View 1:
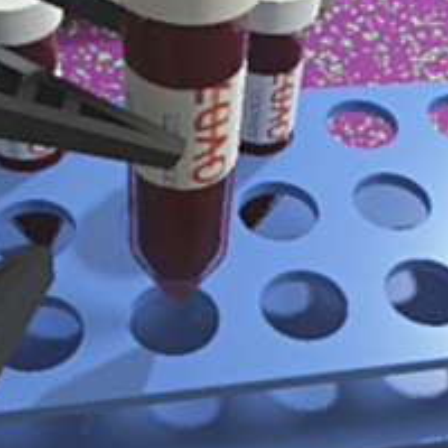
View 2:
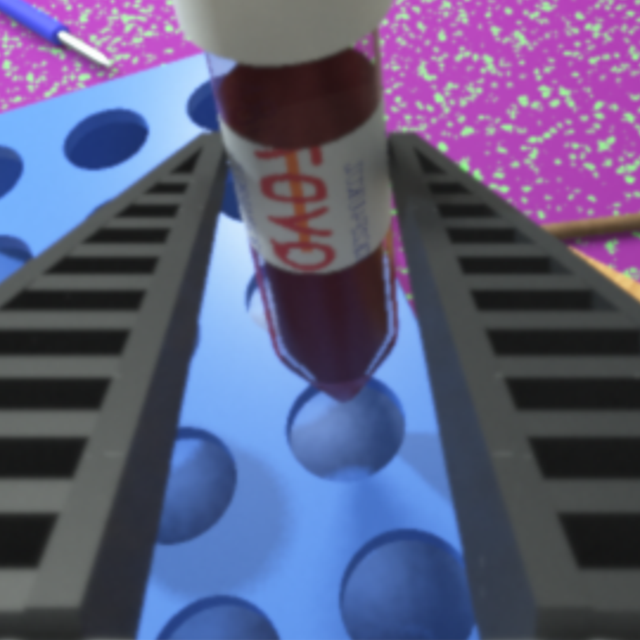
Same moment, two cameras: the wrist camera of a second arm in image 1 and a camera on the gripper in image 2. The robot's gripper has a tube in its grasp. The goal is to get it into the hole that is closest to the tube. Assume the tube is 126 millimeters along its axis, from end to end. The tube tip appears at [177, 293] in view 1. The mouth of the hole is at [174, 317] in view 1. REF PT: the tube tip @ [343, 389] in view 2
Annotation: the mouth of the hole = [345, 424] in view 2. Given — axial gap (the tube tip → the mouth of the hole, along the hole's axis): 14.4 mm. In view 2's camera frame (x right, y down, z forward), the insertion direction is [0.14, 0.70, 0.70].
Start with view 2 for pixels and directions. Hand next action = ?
Swing the tube's rear end 2° to the left, pivoting on its leading end. Shift the tube 1.4 mm to the left and 1.0 mm nearer to the camera. Then slide it straight in.
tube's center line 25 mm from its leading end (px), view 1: [179, 241]
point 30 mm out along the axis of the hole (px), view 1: [174, 256]
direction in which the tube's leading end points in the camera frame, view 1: [-0.10, 0.62, 0.78]
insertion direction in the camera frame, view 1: [-0.09, 0.65, 0.75]
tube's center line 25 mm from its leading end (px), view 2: [334, 327]
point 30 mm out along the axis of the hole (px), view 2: [330, 357]
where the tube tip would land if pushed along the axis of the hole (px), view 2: [350, 419]
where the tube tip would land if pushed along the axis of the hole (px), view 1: [177, 321]
